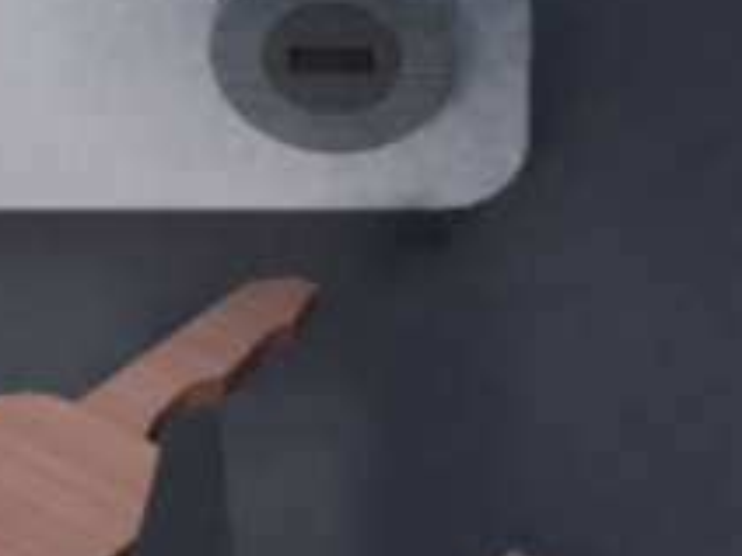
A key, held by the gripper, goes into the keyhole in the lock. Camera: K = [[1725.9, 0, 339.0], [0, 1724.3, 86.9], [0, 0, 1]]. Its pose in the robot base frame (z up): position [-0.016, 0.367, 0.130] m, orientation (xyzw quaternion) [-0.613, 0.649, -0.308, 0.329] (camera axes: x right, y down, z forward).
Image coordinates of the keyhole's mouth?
(331, 59)

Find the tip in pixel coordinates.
(307, 293)

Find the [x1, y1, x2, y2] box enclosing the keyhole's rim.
[287, 46, 375, 72]

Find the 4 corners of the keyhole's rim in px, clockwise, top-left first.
(287, 47), (374, 46), (375, 72), (289, 72)

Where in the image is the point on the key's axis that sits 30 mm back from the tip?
(51, 482)

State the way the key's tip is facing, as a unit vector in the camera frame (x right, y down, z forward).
[0.59, -0.36, 0.73]

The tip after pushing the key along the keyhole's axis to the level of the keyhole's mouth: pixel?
(331, 70)

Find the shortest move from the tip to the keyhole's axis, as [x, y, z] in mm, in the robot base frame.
[0.0, -0.1, 1.3]

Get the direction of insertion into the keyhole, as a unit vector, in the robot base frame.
[1.00, -0.09, 0.00]

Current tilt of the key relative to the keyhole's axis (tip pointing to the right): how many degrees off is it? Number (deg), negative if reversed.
33

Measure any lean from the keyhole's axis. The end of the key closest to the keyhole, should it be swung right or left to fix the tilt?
It should be swung left.

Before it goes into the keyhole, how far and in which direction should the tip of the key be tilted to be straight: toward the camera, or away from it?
7° toward the camera

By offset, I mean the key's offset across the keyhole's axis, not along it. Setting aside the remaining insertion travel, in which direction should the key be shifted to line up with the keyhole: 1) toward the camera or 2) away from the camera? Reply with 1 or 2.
1

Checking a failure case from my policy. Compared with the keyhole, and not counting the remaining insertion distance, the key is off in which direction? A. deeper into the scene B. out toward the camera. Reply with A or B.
A

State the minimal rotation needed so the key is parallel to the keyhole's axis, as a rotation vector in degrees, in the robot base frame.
[-1, -10, 32]
